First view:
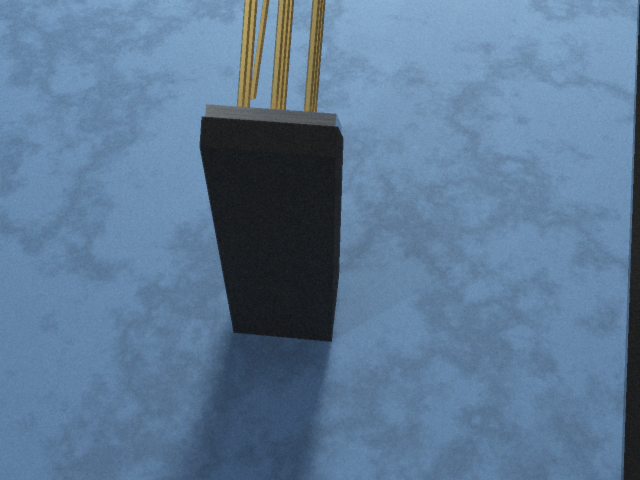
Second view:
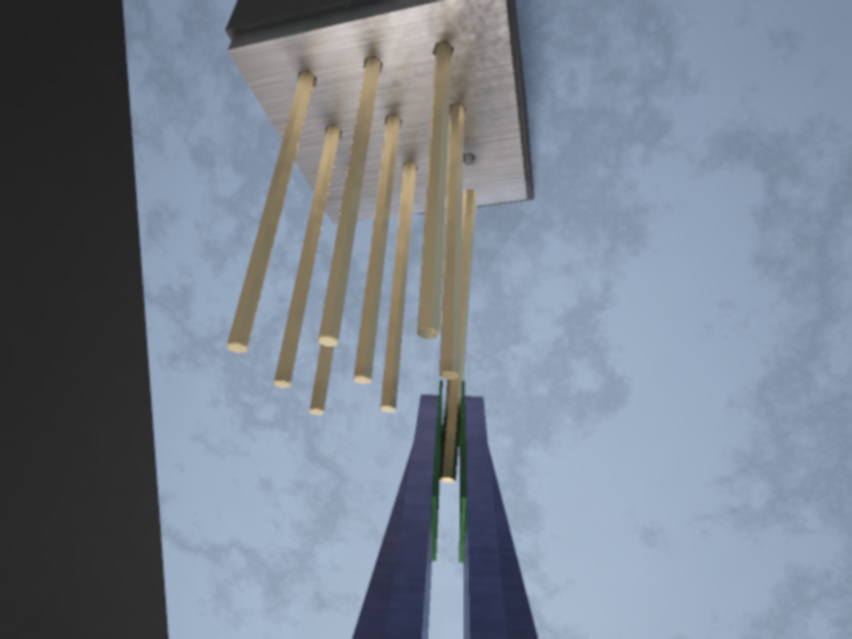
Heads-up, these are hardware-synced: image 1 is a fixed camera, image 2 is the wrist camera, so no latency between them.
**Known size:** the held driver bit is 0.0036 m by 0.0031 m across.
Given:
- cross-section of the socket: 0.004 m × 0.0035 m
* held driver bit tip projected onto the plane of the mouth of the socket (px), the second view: [470, 167]
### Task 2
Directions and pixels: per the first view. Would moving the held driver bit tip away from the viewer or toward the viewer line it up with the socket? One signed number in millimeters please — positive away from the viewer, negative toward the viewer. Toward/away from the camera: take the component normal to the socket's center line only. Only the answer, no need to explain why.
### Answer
-2.9
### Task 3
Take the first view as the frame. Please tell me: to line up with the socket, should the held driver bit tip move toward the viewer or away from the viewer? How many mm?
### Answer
2.9 mm toward
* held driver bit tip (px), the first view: [252, 99]
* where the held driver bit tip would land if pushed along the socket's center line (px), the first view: [251, 117]
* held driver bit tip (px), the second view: [470, 192]
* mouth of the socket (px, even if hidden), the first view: [250, 116]
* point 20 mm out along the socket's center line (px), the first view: [253, 76]
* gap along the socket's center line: 9.1 mm
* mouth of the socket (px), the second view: [467, 159]
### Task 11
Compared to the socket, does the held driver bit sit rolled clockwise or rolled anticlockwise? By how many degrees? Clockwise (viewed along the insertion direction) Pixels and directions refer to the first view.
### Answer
Unclear from this view: somewhere between 21° clockwise and 8° anticlockwise. I'd look again from closer, or from another side.
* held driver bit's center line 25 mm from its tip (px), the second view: [463, 274]
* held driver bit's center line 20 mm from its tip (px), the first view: [258, 60]
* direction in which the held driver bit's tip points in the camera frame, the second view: [0.10, -0.88, 0.46]
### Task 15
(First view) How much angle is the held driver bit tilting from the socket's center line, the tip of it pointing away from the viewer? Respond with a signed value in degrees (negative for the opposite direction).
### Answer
-1
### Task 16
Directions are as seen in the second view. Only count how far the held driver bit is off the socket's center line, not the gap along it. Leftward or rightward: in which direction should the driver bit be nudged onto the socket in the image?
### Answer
Leftward
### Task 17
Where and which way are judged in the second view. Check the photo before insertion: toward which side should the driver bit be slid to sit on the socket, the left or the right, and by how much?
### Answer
The left, 0.8 mm
